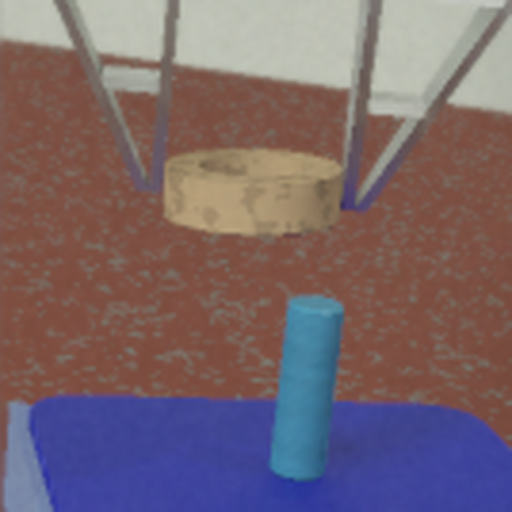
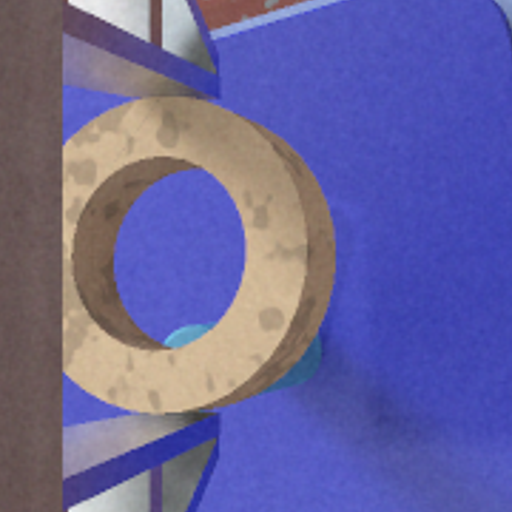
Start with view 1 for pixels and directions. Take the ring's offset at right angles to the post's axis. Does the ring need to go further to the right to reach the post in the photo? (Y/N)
Y

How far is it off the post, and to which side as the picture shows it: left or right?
9 mm to the left

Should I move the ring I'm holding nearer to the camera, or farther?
I should move it nearer.

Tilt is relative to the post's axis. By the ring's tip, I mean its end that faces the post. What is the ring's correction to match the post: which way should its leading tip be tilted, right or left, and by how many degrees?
Left, 4 degrees

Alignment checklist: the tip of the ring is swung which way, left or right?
right
